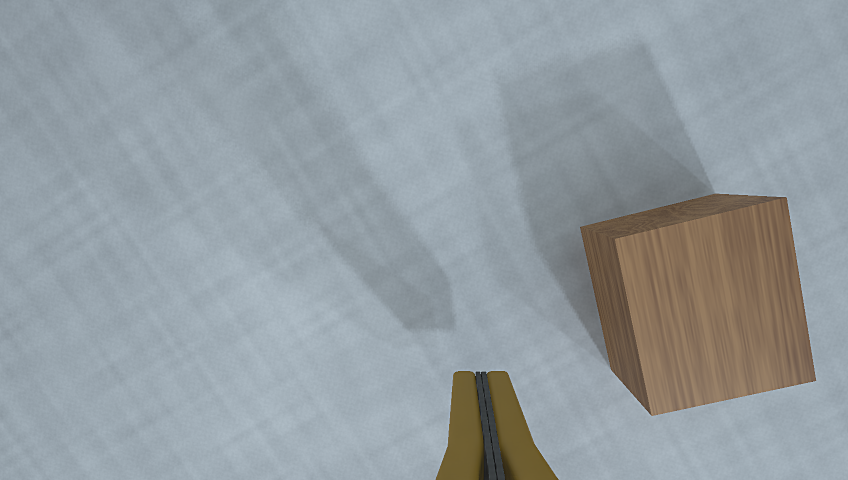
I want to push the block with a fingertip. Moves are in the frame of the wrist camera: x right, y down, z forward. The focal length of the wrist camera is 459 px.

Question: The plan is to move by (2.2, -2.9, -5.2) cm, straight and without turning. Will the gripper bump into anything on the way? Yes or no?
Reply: No

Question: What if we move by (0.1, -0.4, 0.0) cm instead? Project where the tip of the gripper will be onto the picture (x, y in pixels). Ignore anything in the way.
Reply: (484, 379)
